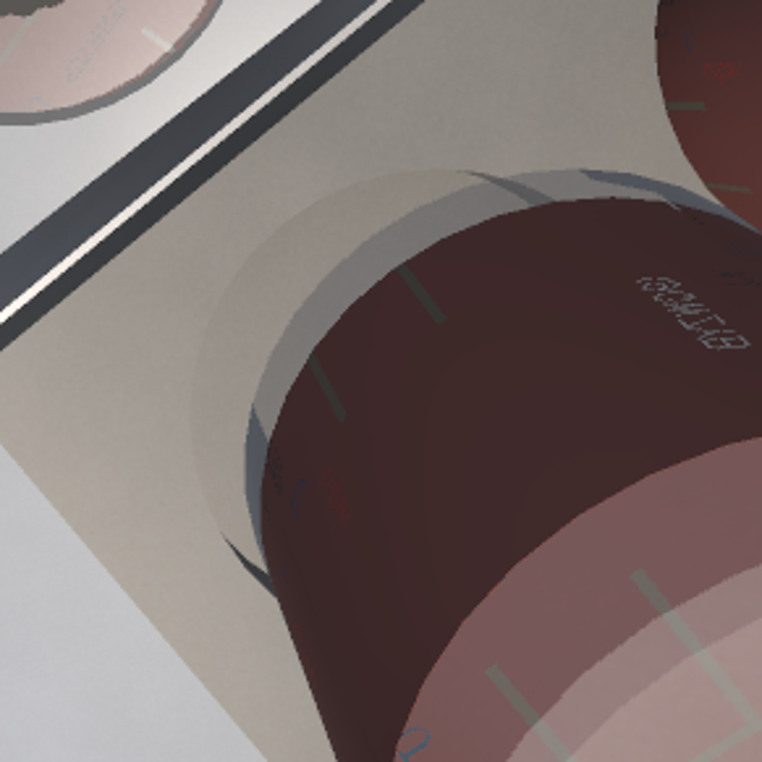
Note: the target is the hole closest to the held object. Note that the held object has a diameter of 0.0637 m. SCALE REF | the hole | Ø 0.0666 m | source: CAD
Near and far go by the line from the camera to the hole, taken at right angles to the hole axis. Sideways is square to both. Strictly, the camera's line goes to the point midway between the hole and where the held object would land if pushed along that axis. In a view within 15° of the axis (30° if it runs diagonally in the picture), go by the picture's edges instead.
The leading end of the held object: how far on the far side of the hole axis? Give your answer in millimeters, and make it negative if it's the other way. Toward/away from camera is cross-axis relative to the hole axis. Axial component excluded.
-6

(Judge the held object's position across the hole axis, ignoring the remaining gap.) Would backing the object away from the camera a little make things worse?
No

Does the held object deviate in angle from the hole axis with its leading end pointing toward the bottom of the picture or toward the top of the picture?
up

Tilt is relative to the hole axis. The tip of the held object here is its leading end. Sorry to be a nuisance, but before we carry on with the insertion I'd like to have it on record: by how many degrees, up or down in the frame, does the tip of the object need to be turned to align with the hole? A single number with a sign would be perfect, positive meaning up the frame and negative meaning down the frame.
-13°

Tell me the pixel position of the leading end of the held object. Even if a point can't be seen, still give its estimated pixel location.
[533, 442]

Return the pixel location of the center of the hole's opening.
[433, 412]

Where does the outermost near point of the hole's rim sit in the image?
[226, 287]

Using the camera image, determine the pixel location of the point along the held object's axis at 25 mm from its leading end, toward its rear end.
[625, 563]

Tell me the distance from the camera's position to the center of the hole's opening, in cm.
24.0 cm

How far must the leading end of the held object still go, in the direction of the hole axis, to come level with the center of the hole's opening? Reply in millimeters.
46 mm

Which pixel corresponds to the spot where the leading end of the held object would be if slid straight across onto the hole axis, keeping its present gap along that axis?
[563, 494]

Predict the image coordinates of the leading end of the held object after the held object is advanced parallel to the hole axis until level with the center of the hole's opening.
[409, 370]
